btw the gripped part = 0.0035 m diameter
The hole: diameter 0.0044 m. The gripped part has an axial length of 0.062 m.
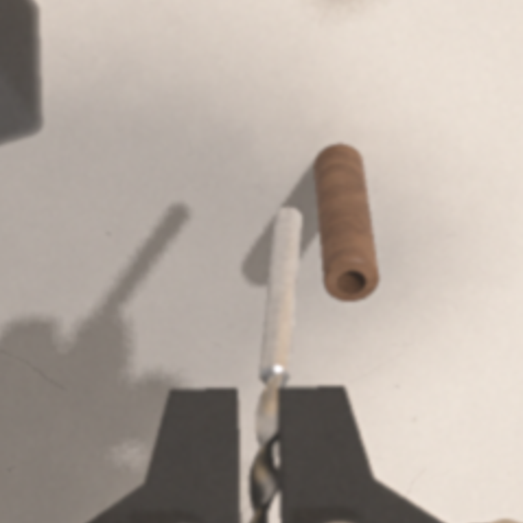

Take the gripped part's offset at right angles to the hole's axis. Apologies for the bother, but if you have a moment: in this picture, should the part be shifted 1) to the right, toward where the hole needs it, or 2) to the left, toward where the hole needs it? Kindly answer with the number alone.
1

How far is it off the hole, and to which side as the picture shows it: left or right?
7.7 mm to the left

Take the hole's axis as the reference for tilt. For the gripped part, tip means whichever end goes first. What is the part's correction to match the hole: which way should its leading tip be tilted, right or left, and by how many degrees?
Left, 5.6 degrees

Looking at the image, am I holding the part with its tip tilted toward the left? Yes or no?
No

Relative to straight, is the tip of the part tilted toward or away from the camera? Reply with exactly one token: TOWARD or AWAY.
TOWARD

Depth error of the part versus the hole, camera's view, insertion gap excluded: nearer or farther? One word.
nearer
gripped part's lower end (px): (288, 216)
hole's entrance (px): (351, 282)
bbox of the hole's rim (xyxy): [336, 270, 366, 294]
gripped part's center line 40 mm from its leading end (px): (266, 463)
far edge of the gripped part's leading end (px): (289, 226)
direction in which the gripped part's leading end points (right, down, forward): [0.05, -0.77, 0.64]
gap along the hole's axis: 8.8 mm
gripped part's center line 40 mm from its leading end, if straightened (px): (301, 443)
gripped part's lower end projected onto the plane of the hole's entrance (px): (286, 177)
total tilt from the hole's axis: 7.0 deg
